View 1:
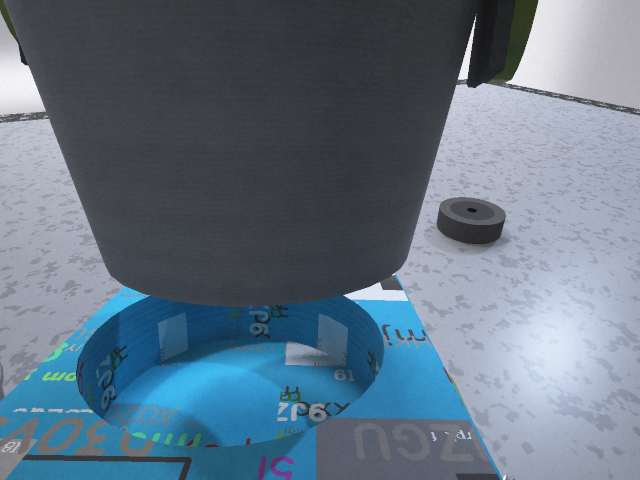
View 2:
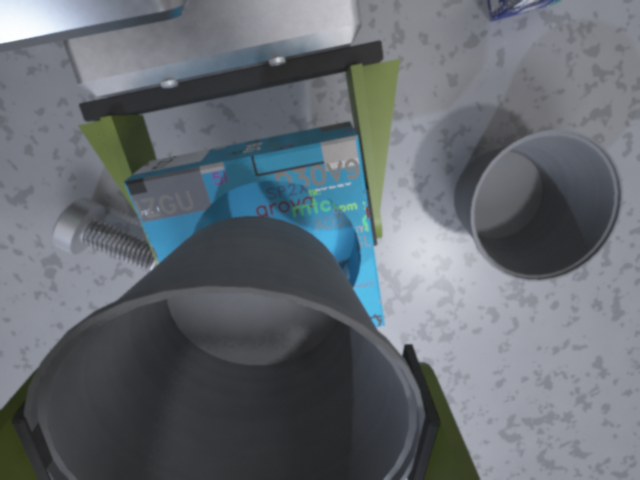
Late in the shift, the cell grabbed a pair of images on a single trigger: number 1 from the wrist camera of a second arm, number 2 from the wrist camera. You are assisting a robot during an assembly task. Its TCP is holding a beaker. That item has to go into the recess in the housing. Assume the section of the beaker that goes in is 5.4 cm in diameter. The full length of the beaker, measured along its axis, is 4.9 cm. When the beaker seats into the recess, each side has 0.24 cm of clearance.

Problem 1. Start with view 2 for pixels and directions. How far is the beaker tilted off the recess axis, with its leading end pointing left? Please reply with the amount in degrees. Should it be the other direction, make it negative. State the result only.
+1
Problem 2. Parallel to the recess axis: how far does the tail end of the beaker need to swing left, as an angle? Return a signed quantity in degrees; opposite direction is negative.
+1
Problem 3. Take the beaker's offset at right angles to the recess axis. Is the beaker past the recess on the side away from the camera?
Yes
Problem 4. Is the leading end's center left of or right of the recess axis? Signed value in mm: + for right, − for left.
-4.5
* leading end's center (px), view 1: [264, 241]
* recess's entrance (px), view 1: [241, 332]
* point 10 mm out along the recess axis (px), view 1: [240, 288]
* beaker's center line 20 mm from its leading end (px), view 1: [261, 133]
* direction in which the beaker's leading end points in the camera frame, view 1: [-0.02, 0.95, 0.30]
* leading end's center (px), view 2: [256, 298]
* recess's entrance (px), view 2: [276, 262]
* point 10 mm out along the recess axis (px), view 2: [274, 277]
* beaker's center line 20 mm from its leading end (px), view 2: [249, 343]
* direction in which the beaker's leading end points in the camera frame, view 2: [-0.06, -0.45, 0.89]
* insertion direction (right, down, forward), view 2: [-0.04, -0.45, 0.89]
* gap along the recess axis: 20.1 mm
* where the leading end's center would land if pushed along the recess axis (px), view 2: [262, 264]
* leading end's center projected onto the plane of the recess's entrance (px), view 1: [264, 333]
